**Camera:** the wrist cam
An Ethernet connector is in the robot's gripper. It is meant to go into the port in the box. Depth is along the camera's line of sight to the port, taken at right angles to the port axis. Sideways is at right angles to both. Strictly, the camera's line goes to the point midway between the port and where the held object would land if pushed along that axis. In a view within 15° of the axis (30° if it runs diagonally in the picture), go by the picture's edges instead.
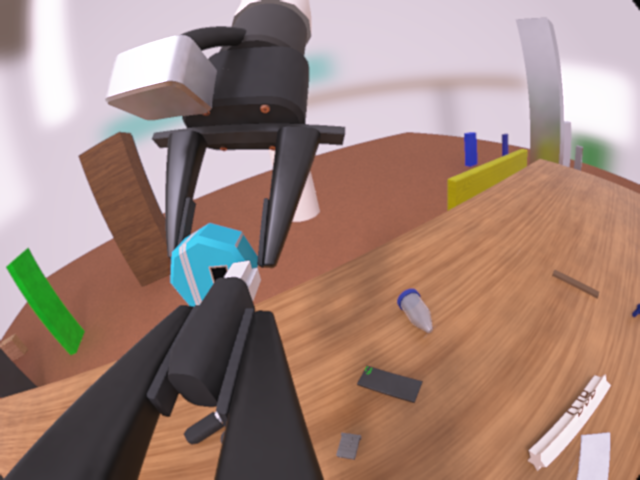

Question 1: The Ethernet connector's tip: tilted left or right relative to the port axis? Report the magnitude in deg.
5.1° right
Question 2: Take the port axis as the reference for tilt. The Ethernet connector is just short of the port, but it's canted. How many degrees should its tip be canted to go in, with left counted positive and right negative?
+5.1°
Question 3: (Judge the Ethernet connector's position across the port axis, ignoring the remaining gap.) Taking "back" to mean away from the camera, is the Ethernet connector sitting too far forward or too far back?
too far forward
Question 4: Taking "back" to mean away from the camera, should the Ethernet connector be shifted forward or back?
back
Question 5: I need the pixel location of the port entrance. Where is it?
[221, 279]
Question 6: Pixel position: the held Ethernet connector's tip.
[245, 275]
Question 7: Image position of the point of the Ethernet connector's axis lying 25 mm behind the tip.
[225, 316]
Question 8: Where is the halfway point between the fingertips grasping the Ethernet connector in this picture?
[226, 317]
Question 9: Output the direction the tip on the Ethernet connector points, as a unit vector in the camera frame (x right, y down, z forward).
[0.01, -0.37, 0.93]
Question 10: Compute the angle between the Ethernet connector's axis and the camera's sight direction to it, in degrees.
33.1
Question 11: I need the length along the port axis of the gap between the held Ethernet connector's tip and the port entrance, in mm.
9.2
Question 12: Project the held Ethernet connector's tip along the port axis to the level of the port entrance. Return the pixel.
[249, 264]
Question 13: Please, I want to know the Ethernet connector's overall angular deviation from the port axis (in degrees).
5.3
